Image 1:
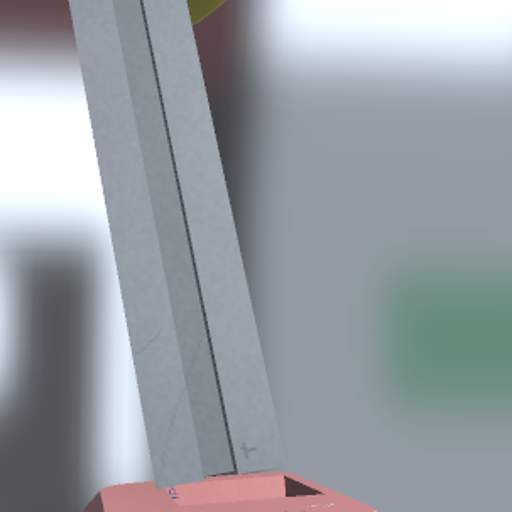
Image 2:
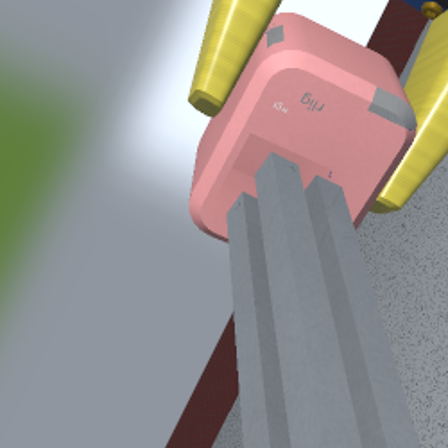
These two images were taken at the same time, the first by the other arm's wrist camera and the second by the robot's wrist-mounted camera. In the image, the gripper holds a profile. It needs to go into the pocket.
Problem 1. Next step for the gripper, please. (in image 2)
Swing the profile's tail end 4° to the left and 6° nearer to the camera, pivoting on its tip. Turn it 6° anticlockwise, as seen from its tail end. Move the profile 2 mm to the left and 1 mm nearer to the camera. Then slide it straight in.
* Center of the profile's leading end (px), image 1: (215,471)
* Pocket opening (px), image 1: (236,489)
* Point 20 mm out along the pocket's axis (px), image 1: (222,327)
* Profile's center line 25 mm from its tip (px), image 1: (177,275)
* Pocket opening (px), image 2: (271,189)
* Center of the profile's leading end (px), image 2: (283,200)
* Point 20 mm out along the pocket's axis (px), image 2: (273,248)
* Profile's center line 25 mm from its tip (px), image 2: (300,292)
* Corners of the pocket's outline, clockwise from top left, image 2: (250,132), (334,171), (290,242), (209,207)
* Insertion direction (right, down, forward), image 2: [0.00, -0.48, 0.88]
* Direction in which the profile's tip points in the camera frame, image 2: [-0.07, -0.56, 0.83]
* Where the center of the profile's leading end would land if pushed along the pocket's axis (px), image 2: (283,194)
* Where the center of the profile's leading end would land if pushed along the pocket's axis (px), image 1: (217,490)
